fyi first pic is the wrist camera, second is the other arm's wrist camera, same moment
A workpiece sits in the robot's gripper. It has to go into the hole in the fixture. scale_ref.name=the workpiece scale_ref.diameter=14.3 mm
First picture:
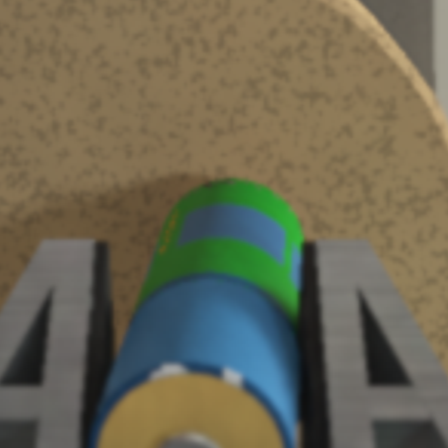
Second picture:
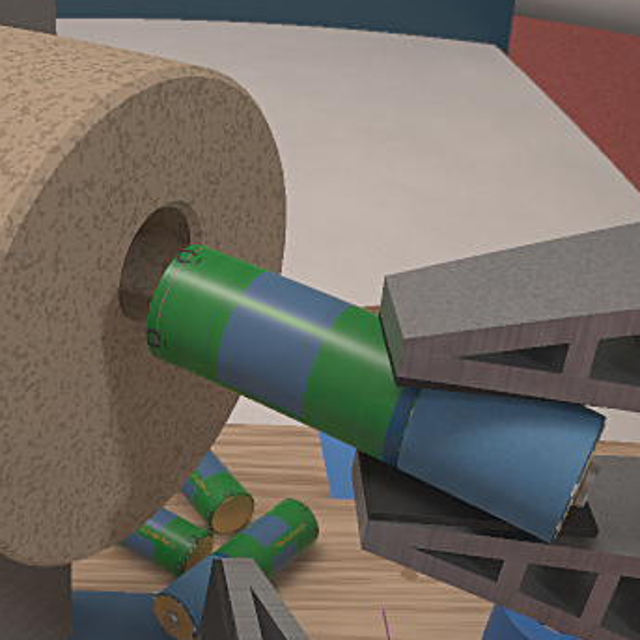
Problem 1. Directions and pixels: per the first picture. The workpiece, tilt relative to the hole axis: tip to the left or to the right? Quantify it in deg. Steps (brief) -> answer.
Tip at (232, 247)
30 mm back along its center line: (211, 357)
If it were straight, that would be at (228, 333)
The difference has a component of 17.3 px to the left
At about 12.43 px/mm, that's 17.3 / 12.43 = 1.4 mm
Its tail end leans asin(1.4 / 30) = 3° that way, so its tip points to the right
=> Right, 3°
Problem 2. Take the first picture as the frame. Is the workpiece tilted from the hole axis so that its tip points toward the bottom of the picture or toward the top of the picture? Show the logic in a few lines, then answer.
Tip at (232, 247)
30 mm back along its center line: (211, 357)
If it were straight, that would be at (228, 333)
The difference has a component of 24.1 px toward the bottom of the picture
At about 11.98 px/mm, that's 24.1 / 11.98 = 2.0 mm
Its tail end leans asin(2.0 / 30) = 4° that way, so its tip points toward the top of the picture
=> Up
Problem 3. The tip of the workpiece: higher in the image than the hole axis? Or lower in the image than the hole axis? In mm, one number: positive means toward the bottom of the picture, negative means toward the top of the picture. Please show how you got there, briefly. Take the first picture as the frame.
Tip at (232, 247), hole at (236, 284)
Gap along the axis ≈ 6.2 mm
Pushed straight in, it lands at (233, 233)
Its miss has a component of 50.6 px toward the top of the picture
Scale that way ≈ 9.49 px/mm
Offset = 50.6 / 9.49 = 5.3 mm
=> -5.3
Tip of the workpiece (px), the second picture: (177, 300)
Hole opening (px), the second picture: (162, 267)
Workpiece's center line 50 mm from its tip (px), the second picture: (581, 481)
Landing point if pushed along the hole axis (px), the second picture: (135, 284)
